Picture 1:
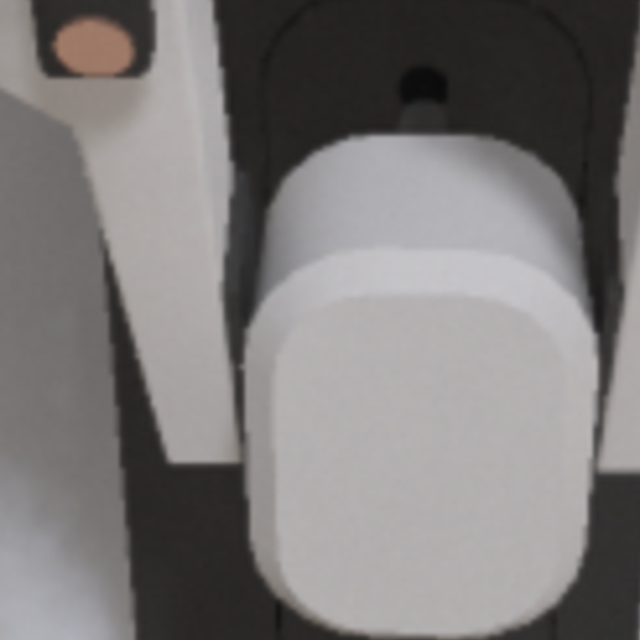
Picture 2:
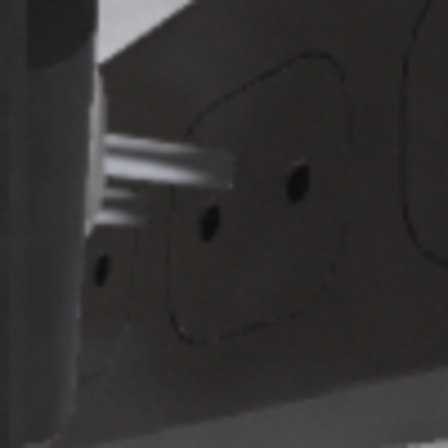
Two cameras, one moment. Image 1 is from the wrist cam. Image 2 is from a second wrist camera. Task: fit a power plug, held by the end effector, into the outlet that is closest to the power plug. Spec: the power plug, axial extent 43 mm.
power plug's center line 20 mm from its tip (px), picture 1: [420, 320]
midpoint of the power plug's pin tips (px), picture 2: [185, 192]

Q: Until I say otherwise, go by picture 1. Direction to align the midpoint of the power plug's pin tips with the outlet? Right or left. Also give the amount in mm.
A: 1 mm left
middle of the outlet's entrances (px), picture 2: [250, 203]

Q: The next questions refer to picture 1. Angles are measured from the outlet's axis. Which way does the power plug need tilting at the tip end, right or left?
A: Right

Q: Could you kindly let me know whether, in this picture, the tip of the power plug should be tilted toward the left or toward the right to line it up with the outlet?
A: The tip should be tilted toward the right.
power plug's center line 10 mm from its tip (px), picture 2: [110, 182]

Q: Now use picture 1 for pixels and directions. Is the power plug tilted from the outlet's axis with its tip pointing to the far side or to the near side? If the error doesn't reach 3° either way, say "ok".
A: ok
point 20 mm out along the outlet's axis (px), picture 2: [102, 173]
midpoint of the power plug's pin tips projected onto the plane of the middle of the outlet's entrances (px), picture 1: [429, 169]
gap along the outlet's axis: 10 mm
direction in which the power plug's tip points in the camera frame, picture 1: [0.09, -0.53, 0.84]
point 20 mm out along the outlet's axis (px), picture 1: [405, 279]
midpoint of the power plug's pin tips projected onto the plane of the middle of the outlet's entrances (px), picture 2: [256, 206]
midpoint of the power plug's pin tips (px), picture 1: [421, 214]

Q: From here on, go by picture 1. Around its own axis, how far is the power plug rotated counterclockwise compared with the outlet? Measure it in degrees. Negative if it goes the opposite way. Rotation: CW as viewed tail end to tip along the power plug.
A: 0.0
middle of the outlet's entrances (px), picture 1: [421, 182]

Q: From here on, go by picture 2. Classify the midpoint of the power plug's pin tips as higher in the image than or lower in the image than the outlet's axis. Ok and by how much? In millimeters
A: 0 mm
